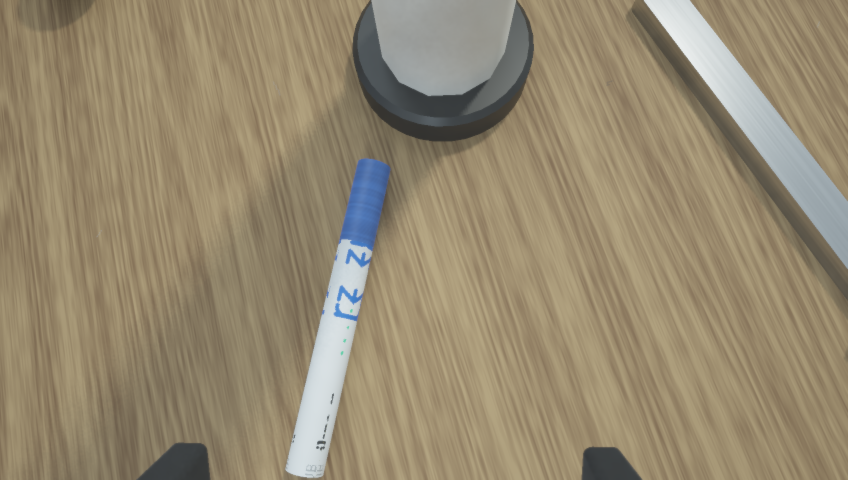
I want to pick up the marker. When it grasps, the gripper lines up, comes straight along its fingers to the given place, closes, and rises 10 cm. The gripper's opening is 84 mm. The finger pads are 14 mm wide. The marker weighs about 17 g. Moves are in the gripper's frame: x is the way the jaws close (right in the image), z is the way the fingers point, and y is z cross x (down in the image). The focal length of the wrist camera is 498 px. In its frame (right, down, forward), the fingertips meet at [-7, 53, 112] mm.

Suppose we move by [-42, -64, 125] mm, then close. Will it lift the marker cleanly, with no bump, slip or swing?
No.

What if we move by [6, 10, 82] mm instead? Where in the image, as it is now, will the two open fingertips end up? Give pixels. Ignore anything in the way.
[321, 358] and [537, 359]
